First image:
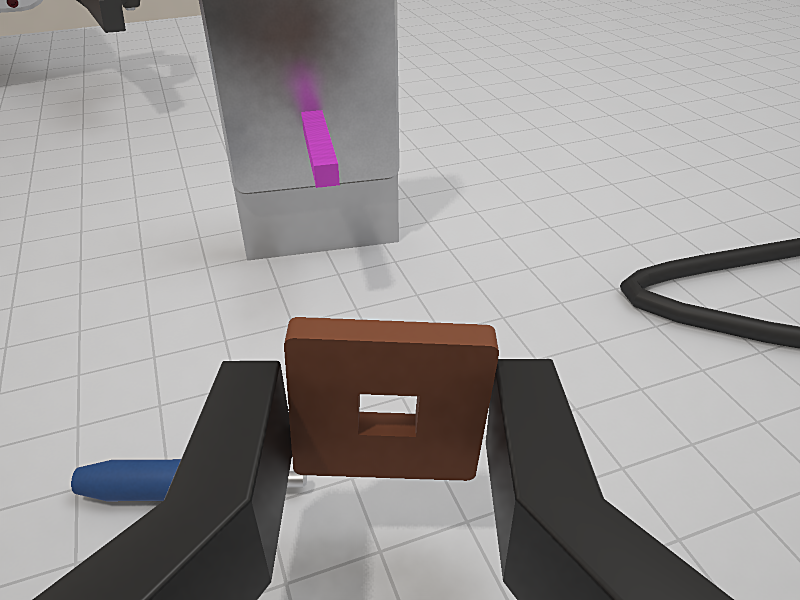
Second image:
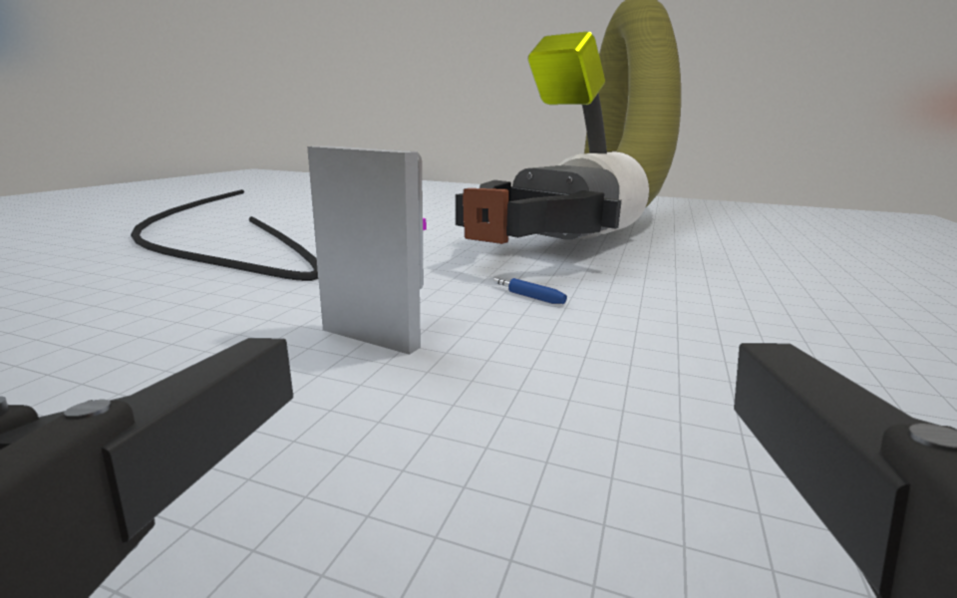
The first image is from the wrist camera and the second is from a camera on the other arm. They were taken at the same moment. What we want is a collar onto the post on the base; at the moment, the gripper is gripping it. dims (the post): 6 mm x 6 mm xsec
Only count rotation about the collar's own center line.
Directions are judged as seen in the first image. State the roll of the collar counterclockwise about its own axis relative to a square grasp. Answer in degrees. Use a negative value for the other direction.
-4
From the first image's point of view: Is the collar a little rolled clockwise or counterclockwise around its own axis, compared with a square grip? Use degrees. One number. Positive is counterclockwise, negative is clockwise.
-4
